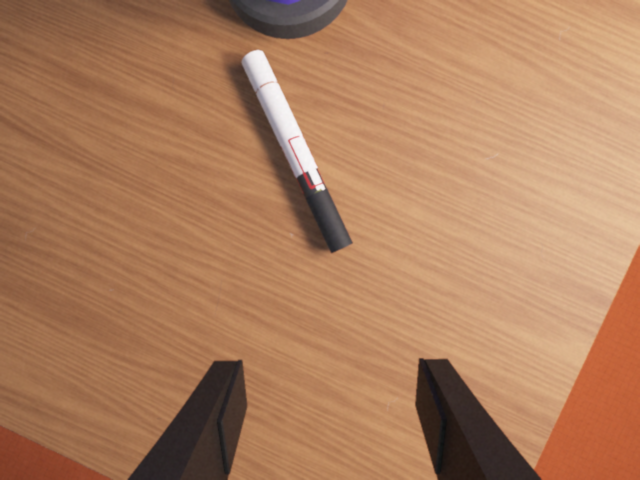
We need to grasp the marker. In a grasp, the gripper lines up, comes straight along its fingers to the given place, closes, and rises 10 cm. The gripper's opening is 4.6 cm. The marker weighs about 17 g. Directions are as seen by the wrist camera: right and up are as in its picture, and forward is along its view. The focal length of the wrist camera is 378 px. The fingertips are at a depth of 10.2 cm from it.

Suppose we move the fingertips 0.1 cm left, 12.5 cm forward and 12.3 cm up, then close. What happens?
The fingers miss it, and close on air.
